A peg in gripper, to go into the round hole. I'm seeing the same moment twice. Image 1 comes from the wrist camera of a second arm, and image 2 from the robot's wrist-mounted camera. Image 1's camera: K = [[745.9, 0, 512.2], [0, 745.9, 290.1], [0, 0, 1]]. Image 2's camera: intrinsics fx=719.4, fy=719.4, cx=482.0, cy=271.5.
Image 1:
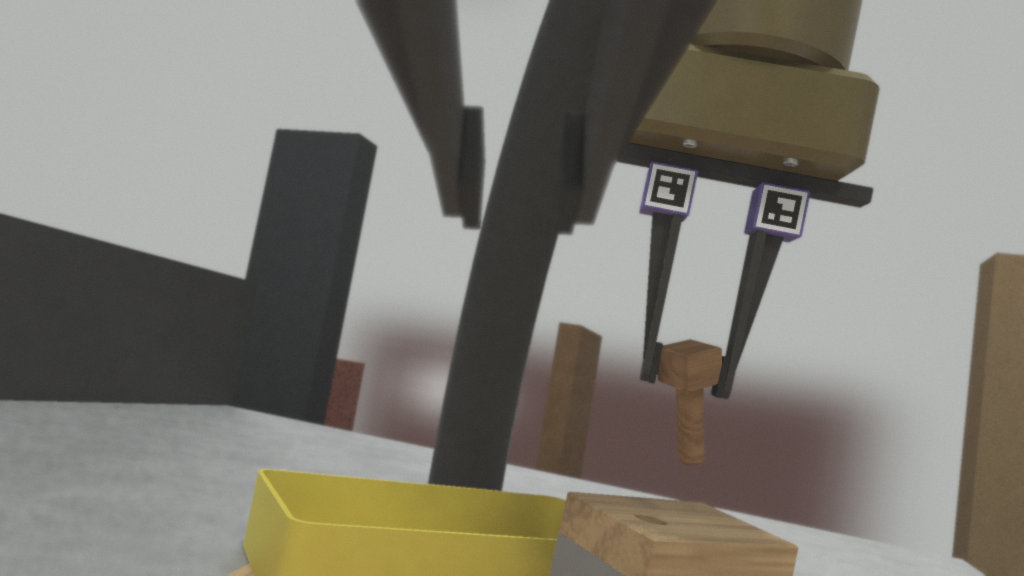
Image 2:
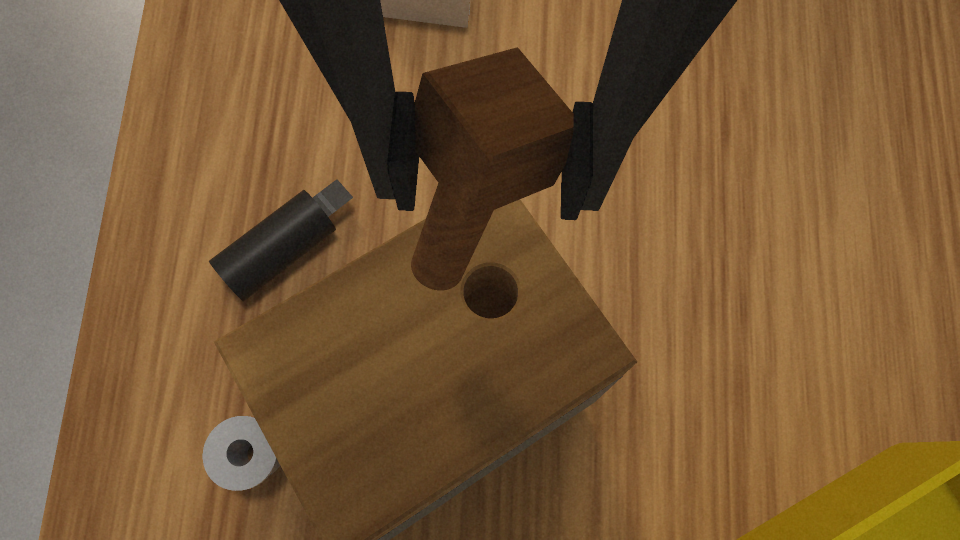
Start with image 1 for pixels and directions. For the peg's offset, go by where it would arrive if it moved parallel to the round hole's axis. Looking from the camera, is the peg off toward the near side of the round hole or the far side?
Far side
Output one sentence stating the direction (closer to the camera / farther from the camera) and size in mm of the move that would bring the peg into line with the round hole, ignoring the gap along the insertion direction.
Move it 5.6 mm closer to the camera.
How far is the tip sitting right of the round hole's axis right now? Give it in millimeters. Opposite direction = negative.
9.7
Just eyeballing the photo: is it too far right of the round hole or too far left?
It's too far right.
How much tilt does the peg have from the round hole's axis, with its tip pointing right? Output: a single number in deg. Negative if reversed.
12
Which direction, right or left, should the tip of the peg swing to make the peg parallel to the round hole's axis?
left
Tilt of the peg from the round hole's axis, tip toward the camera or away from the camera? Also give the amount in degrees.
away, 16 deg
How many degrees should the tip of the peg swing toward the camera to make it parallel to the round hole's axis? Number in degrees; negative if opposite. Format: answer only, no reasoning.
16
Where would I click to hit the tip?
(690, 462)
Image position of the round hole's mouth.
(650, 518)
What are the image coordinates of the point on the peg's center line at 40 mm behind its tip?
(689, 356)
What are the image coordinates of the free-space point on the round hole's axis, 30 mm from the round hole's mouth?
(667, 437)
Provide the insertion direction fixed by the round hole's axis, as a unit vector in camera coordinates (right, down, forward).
[-0.21, 0.98, -0.03]
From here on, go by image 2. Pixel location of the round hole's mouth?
(490, 291)
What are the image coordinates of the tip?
(435, 272)
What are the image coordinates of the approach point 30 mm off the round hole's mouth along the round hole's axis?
(495, 239)
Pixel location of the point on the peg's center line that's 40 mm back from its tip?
(498, 118)
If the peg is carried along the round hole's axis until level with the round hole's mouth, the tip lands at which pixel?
(440, 307)
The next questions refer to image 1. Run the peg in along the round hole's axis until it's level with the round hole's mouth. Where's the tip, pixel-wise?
(678, 522)
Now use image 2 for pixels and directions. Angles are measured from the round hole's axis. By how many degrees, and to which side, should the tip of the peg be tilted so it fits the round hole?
15° to the right
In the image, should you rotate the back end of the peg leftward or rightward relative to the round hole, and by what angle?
Leftward, 15°
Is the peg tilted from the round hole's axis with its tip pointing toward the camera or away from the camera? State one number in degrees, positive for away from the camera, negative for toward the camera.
-13
